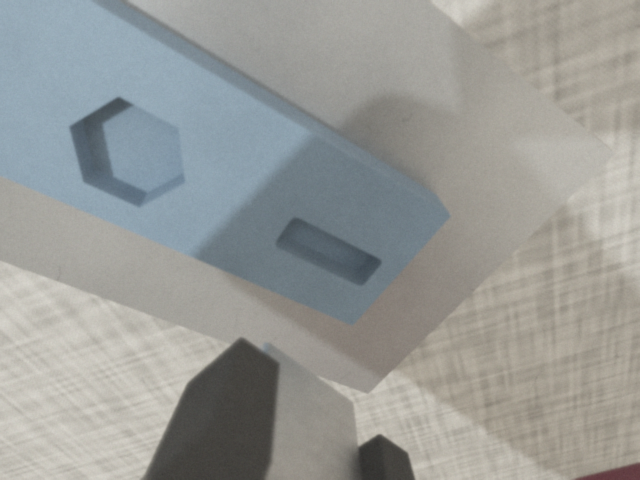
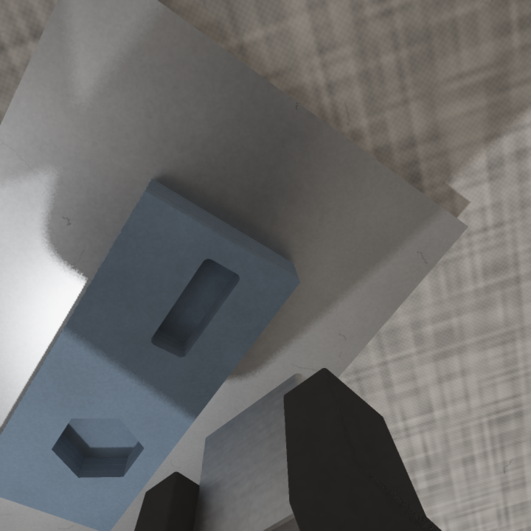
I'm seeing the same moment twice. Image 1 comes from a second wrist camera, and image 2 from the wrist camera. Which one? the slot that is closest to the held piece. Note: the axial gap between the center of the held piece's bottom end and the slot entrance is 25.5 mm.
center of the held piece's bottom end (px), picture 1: (298, 383)
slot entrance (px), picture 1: (329, 253)
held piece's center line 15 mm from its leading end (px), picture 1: (297, 448)
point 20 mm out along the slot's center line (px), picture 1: (342, 311)
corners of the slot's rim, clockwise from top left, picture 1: (293, 215), (384, 261), (361, 287), (272, 245)
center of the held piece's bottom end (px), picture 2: (264, 417)
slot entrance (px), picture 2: (194, 310)
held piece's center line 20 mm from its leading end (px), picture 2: (264, 516)
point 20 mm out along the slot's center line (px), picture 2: (189, 362)
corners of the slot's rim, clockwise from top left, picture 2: (206, 256), (242, 276), (183, 359), (148, 342)
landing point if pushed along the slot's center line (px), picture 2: (255, 342)
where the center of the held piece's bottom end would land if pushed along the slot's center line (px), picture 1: (292, 300)
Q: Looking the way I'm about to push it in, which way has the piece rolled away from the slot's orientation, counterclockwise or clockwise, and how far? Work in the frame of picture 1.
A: Clockwise, 12°.
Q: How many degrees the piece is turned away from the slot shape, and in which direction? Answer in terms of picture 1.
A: 12° clockwise
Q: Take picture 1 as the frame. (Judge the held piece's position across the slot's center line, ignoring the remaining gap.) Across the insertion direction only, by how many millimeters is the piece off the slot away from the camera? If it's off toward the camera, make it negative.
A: +13.0 mm
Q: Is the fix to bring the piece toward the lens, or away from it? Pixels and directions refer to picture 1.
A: Toward the lens, 13.0 mm.
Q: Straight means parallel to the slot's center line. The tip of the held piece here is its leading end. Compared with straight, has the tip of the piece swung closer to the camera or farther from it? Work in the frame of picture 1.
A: farther
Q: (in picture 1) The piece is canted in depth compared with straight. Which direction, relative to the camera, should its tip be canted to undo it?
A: Toward the camera
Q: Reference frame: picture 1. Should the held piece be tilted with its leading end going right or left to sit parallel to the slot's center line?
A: left
